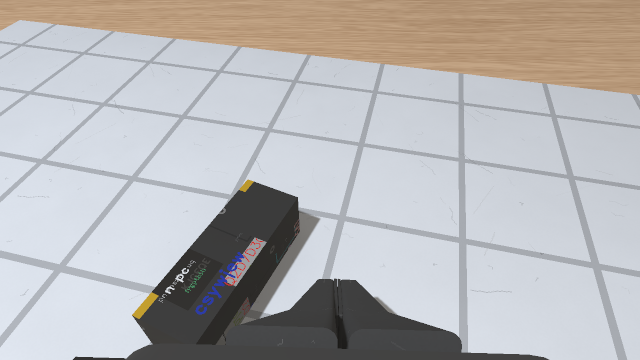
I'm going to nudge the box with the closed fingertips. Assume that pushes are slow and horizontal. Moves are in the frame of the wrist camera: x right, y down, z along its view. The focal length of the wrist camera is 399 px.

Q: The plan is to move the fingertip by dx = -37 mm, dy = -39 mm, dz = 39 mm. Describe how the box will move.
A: It slides, and turns counterclockwise by about 35° (seen from above).

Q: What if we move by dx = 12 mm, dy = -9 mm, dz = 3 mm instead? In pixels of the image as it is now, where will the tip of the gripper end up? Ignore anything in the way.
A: (369, 272)

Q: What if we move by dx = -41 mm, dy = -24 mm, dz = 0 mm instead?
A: (227, 233)

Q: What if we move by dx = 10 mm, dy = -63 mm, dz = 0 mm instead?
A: (364, 126)

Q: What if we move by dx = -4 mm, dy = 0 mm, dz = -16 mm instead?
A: (327, 312)

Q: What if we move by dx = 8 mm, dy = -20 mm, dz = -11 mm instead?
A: (360, 248)
